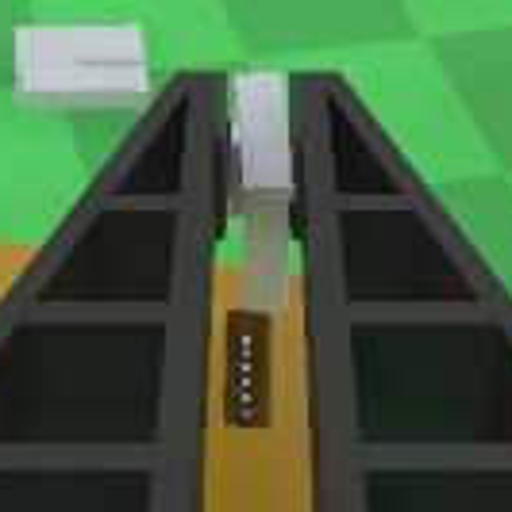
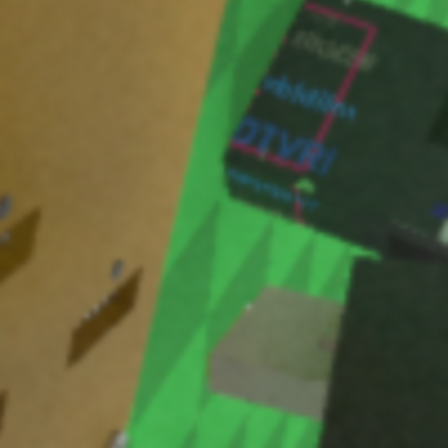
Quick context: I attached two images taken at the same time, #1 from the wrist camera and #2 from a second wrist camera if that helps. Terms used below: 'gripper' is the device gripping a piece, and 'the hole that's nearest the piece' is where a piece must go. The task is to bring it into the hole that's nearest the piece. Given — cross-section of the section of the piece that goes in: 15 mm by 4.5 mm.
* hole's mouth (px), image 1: (248, 367)
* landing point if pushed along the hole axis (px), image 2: (130, 293)
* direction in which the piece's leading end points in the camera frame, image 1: [0.00, 0.80, 0.59]
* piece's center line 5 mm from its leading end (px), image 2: (284, 348)
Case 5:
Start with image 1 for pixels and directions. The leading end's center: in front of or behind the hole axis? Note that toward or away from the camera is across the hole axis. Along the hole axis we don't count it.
behind
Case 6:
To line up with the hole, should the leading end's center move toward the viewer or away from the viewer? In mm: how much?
5.7 mm toward
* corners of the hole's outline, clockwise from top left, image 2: (73, 326), (144, 263), (134, 308), (64, 373)
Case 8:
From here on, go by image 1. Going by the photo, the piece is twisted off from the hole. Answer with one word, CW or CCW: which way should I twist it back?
CW
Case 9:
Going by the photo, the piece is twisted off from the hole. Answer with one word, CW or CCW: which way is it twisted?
CCW
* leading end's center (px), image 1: (262, 258)
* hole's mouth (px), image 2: (105, 317)
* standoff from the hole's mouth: 11.6 mm
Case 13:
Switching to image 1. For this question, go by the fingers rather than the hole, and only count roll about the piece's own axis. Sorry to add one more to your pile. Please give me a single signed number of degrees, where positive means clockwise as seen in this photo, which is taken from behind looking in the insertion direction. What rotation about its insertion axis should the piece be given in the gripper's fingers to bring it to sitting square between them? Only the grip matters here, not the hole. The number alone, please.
4
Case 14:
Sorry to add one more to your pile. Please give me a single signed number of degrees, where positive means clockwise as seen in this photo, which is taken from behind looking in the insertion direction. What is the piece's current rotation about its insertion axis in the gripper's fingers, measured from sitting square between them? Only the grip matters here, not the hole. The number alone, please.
-4
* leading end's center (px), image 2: (236, 336)
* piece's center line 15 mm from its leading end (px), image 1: (263, 163)
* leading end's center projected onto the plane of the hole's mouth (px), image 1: (247, 325)
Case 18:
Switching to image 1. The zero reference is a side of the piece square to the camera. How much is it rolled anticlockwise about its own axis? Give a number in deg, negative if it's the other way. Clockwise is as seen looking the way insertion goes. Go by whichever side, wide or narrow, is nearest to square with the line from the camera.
+4
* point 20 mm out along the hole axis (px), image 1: (275, 248)
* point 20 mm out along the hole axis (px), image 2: (294, 394)
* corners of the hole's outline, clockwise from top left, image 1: (226, 308), (271, 313), (271, 430), (223, 425)
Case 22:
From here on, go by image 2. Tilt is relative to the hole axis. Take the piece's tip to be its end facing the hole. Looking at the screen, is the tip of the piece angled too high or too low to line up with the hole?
Too low
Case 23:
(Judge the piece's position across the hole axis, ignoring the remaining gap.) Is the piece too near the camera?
No
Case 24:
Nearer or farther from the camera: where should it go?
nearer
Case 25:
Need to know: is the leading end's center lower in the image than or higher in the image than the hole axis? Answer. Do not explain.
higher
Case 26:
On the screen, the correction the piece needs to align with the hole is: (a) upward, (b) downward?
(b) downward
